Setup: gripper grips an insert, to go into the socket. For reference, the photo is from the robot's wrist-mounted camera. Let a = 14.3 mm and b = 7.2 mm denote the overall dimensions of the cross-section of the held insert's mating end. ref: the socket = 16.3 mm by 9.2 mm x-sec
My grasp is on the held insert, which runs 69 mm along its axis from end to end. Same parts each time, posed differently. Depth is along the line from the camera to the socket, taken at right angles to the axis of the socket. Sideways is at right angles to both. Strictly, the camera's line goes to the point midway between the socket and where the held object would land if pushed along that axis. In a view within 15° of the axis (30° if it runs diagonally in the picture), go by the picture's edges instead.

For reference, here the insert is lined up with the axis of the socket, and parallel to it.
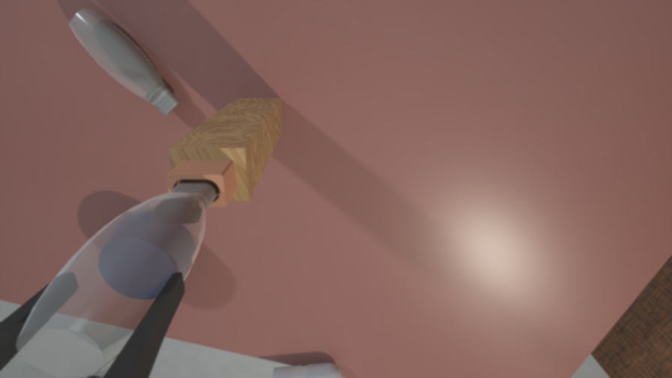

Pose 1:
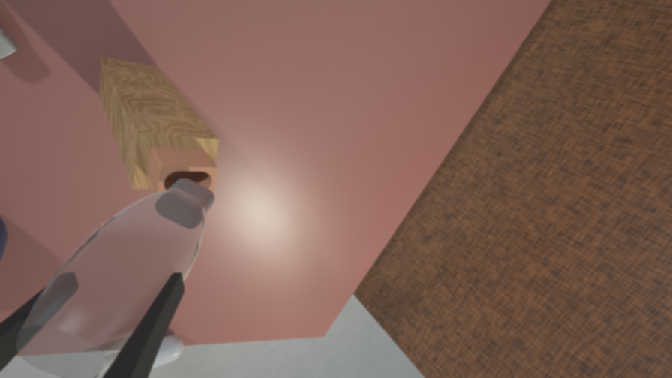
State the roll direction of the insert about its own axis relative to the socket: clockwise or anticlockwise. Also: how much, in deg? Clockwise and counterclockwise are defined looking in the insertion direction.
Clockwise, 14.0°

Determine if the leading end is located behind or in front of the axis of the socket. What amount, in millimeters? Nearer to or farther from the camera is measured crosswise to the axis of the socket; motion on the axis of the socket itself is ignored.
Behind, 2 mm

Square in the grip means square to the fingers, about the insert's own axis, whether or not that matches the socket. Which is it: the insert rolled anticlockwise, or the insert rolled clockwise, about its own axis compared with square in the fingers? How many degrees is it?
Clockwise, 30.8°

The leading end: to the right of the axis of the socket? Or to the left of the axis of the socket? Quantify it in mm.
0 mm

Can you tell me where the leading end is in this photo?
(195, 192)

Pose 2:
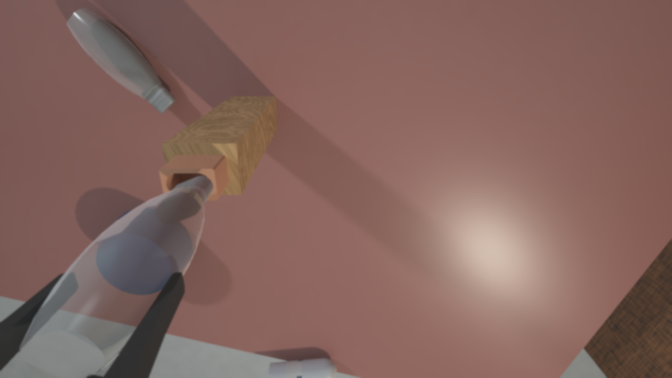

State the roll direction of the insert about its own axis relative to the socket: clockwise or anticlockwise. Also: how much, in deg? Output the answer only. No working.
Anticlockwise, 22.6°

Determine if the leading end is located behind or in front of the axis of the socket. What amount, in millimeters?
In front, 4 mm

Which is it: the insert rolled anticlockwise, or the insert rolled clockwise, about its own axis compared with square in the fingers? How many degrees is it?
Anticlockwise, 22.6°

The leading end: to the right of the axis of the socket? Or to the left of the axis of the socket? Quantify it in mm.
Right, 2 mm

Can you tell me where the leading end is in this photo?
(194, 188)

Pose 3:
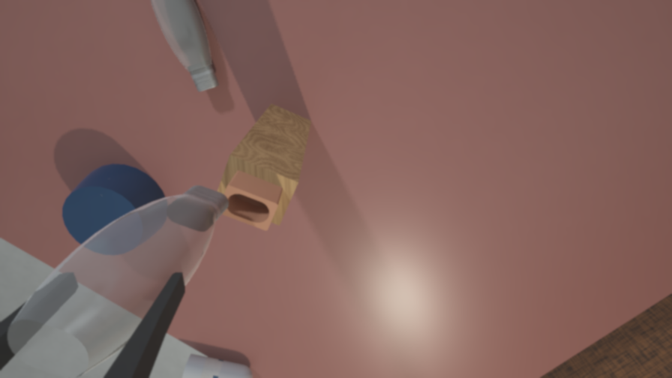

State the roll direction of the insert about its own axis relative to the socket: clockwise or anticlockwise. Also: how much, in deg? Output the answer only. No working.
Anticlockwise, 4.4°

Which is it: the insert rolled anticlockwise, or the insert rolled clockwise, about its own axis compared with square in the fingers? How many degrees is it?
Clockwise, 19.5°

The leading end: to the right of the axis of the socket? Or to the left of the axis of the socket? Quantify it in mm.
Left, 13 mm

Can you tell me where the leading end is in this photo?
(209, 197)

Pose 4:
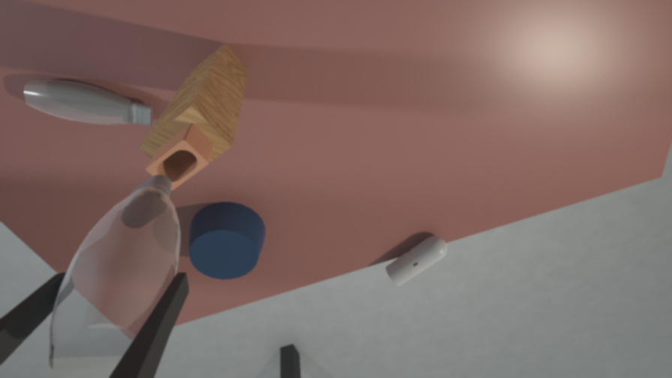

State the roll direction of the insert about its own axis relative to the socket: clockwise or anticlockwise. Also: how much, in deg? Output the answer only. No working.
Clockwise, 5.2°

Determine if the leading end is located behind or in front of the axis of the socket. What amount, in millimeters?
Behind, 4 mm

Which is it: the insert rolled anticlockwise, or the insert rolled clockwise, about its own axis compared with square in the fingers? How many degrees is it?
Anticlockwise, 30.7°

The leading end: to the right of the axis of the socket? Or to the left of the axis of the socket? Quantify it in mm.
Left, 4 mm

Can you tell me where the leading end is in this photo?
(151, 189)

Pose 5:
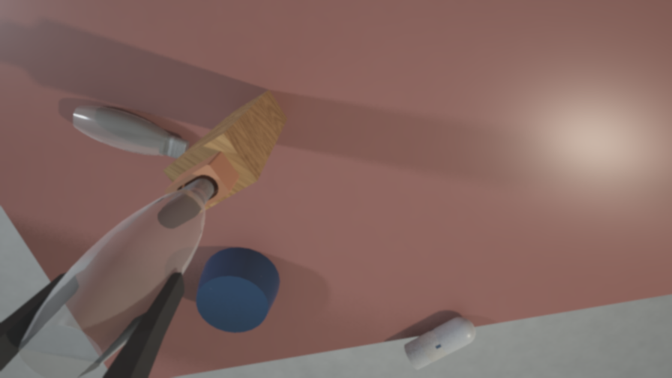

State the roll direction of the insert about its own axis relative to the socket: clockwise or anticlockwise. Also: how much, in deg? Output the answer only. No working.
0.0°

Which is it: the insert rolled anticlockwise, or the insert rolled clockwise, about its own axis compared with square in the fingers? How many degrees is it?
Anticlockwise, 30.1°

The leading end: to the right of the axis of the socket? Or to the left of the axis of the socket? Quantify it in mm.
0 mm

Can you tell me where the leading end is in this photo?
(195, 192)

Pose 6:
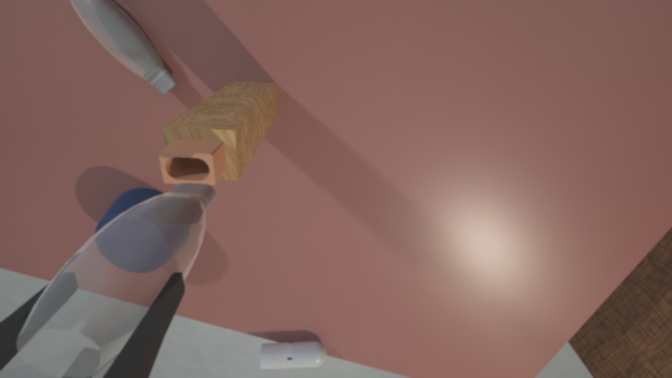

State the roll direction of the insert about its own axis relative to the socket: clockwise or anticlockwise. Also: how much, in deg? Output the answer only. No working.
Clockwise, 0.4°

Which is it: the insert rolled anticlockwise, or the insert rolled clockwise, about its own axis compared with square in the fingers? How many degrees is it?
Clockwise, 2.7°

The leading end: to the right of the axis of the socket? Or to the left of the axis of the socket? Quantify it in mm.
Right, 7 mm

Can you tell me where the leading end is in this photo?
(195, 192)

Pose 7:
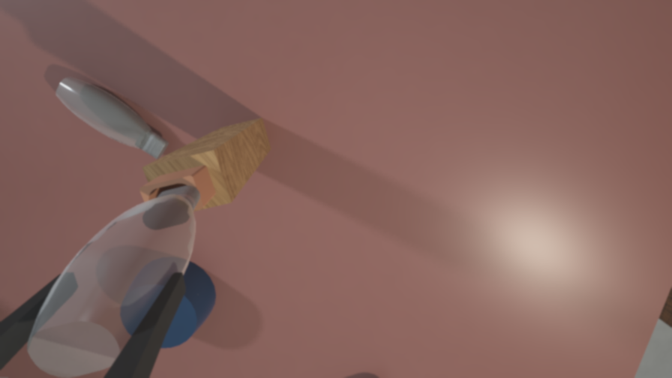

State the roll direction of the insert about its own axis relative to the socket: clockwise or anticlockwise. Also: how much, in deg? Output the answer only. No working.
Clockwise, 0.6°

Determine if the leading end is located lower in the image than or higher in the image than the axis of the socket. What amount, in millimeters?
Higher, 1 mm

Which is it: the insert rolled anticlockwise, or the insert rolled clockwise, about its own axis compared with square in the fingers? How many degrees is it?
Anticlockwise, 12.4°

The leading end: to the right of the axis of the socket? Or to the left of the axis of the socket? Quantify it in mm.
Right, 3 mm

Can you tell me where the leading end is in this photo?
(180, 196)
